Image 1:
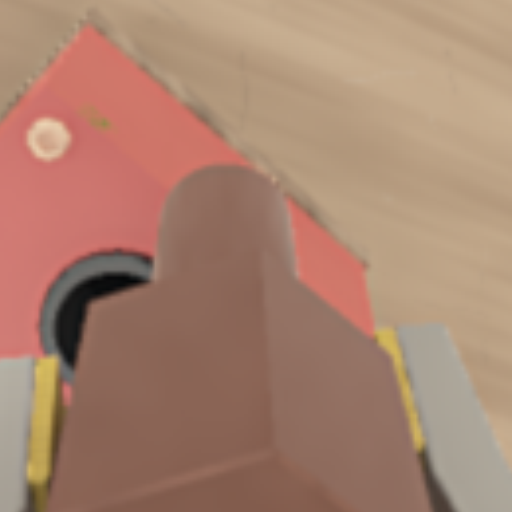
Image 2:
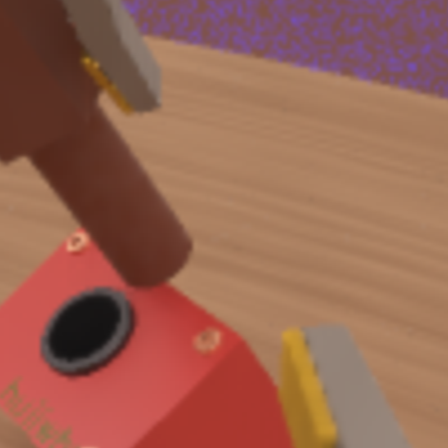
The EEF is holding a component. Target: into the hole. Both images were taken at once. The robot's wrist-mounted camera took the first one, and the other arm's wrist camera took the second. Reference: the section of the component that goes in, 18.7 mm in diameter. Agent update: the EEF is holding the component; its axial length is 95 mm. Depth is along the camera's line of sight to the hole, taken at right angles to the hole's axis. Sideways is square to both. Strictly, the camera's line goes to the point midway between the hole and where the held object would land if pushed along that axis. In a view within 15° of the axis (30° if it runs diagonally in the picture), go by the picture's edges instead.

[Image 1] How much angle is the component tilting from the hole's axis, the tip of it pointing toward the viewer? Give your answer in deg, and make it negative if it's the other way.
1.5
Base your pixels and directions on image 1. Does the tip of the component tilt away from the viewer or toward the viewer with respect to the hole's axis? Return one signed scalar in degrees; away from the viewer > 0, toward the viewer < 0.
-1.5
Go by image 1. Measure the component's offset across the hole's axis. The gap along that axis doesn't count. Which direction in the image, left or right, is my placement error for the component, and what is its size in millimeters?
Right, 12.5 mm
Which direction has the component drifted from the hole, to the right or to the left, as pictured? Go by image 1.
It has drifted to the right.
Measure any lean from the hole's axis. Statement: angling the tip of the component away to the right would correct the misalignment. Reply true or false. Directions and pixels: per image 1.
true
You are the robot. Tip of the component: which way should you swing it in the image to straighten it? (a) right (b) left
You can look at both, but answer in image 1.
a
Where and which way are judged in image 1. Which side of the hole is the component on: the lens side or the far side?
the lens side
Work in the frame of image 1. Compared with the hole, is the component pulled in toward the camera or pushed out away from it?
Pulled in
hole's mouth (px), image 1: [117, 332]
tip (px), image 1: [225, 225]
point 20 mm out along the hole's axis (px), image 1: [102, 390]
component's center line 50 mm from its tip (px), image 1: [226, 387]
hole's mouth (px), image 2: [83, 327]
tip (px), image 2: [154, 255]
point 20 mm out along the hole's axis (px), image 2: [38, 274]
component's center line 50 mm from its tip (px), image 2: [48, 110]
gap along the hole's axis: 0.8 mm
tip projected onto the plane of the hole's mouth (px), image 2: [156, 258]
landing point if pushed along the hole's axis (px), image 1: [225, 223]
